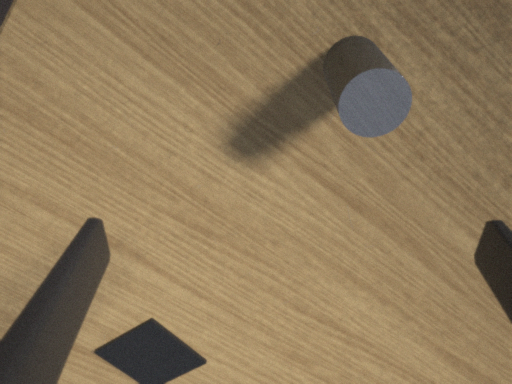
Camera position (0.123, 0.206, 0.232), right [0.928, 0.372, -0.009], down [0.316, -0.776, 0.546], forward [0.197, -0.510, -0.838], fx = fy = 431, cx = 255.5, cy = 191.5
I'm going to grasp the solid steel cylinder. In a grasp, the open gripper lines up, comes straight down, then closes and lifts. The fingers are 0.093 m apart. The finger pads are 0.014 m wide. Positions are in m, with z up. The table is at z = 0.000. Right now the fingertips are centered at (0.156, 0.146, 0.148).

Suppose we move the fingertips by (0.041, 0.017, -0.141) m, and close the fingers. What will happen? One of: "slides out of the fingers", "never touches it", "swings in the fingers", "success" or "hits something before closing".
success
